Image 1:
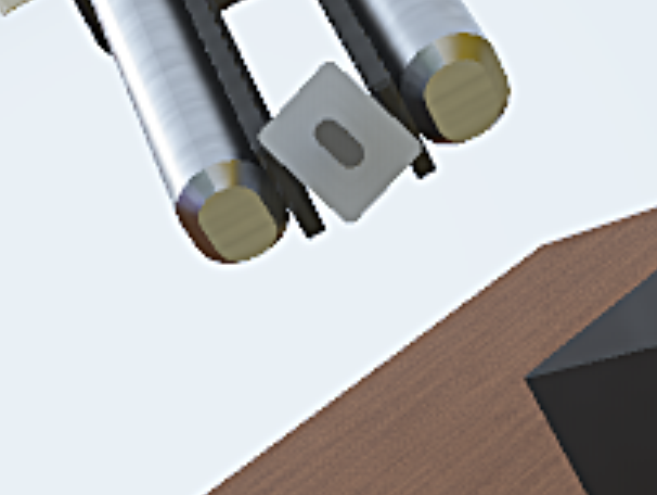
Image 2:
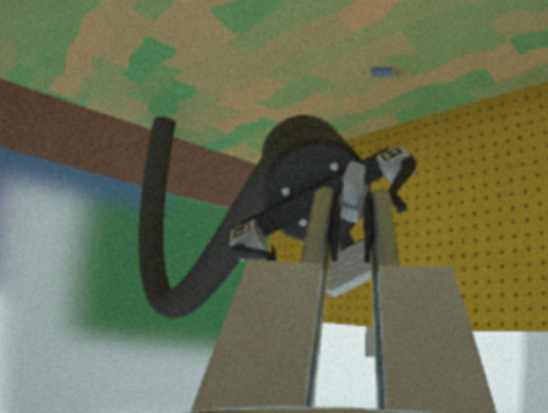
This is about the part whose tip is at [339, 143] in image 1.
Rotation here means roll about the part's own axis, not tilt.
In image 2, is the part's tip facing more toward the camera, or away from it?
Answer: away
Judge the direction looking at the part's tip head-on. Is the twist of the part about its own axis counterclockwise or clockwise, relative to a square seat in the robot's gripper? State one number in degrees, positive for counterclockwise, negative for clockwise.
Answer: 18.4
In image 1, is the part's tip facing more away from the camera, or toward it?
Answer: toward
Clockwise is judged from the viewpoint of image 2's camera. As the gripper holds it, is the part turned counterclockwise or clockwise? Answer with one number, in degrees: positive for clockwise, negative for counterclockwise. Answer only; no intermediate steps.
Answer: 18.4
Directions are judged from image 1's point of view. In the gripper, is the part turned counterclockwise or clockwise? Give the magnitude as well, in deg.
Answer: 18.4° counterclockwise
